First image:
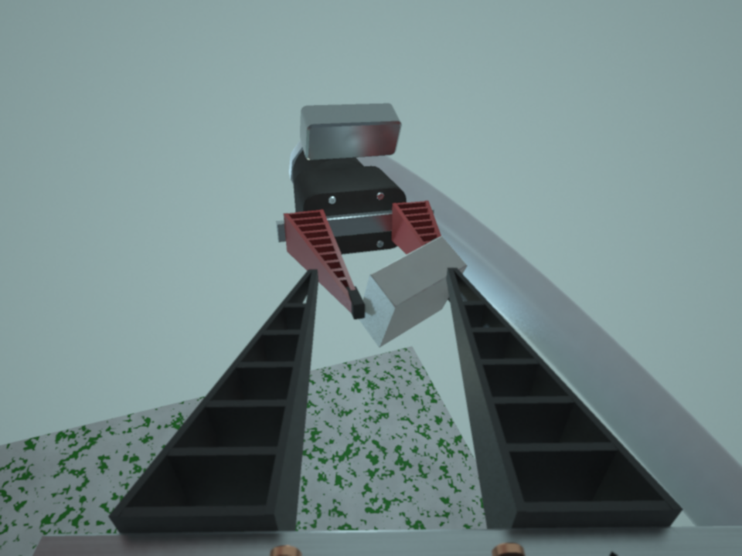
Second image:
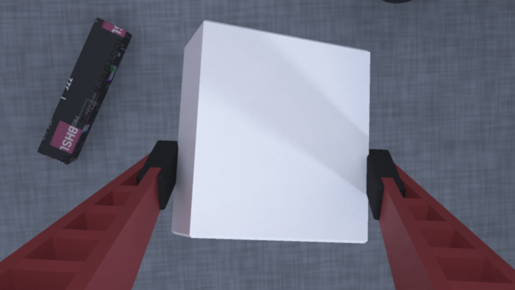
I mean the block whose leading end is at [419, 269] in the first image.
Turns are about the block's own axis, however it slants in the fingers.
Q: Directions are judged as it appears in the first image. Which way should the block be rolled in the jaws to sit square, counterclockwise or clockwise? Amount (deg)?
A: Clockwise, 23 degrees
